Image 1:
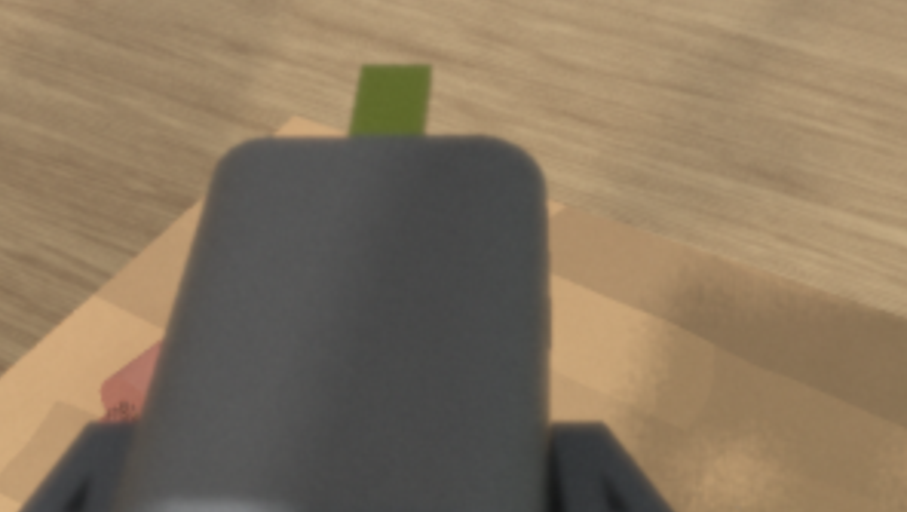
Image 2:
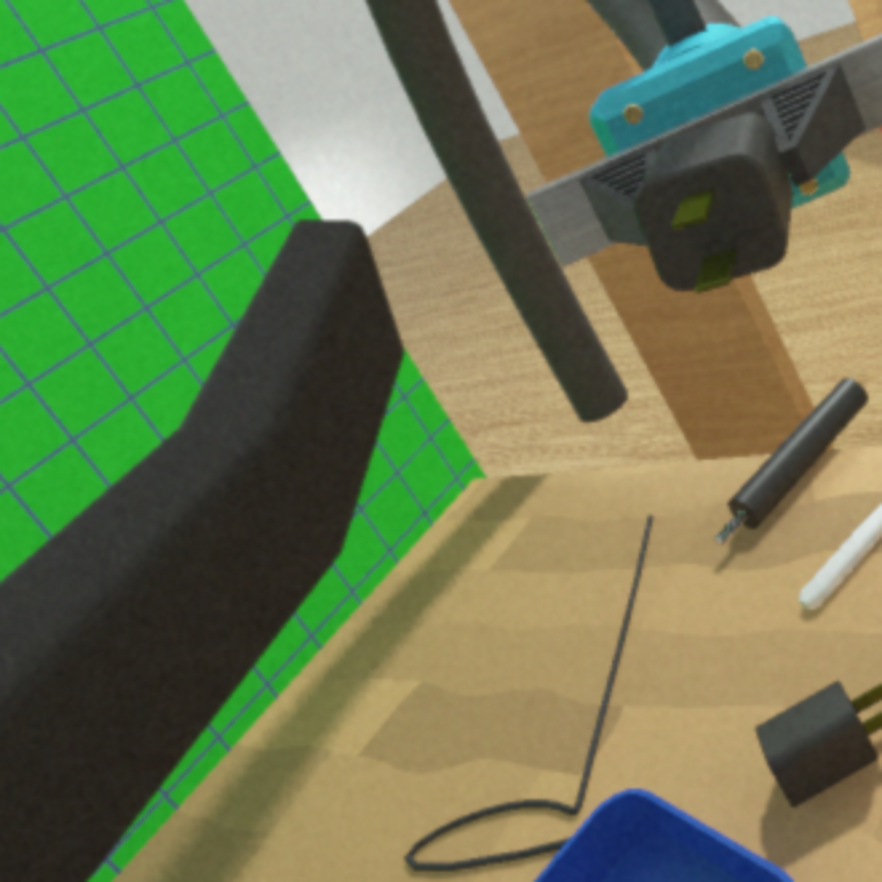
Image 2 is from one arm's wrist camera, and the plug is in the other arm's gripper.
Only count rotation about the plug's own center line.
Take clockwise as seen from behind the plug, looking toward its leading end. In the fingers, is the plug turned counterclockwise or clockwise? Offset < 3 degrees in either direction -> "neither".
Counterclockwise
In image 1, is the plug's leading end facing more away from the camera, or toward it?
Away
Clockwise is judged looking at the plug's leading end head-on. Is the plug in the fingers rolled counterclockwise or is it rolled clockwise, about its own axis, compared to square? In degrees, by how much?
Clockwise, 6 degrees
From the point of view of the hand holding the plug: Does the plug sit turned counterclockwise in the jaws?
Yes
